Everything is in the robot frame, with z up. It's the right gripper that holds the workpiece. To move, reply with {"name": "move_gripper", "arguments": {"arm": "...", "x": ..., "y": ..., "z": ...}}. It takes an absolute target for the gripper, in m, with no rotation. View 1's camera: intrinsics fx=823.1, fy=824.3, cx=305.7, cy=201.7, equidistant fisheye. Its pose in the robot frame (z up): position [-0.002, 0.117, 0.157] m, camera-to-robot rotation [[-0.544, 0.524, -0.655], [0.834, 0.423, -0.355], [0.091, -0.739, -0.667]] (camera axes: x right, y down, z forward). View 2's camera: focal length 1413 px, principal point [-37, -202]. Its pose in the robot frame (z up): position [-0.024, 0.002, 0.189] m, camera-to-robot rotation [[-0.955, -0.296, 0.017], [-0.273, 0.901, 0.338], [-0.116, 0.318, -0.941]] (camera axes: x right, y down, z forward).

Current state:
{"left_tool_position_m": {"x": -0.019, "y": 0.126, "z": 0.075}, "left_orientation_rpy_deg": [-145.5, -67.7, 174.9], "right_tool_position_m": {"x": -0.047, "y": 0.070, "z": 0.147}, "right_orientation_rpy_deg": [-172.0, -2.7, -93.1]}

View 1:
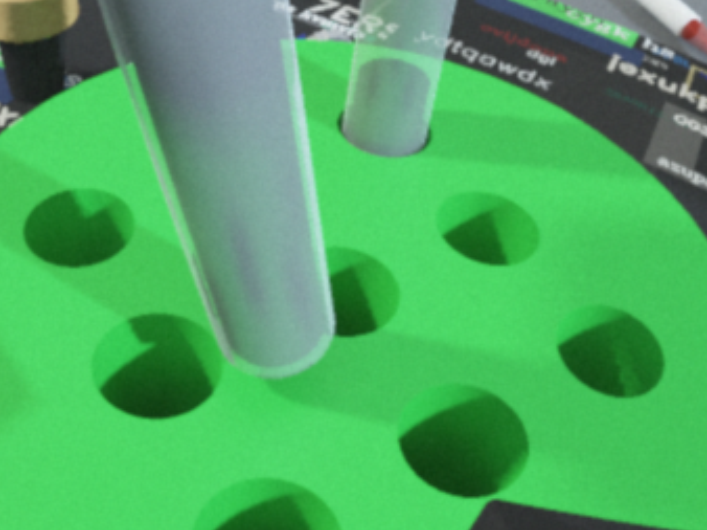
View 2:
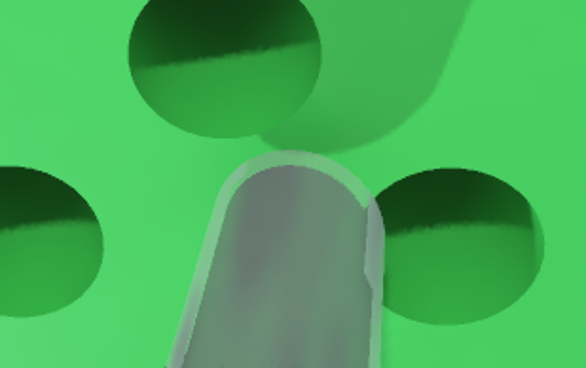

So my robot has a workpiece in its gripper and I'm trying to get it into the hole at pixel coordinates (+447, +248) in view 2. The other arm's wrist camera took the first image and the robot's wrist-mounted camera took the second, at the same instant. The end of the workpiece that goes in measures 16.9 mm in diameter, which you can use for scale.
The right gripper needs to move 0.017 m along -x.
{"name": "move_gripper", "arguments": {"arm": "right", "x": -0.064, "y": 0.070, "z": 0.147}}
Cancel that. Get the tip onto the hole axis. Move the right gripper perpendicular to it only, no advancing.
{"name": "move_gripper", "arguments": {"arm": "right", "x": -0.065, "y": 0.071, "z": 0.147}}
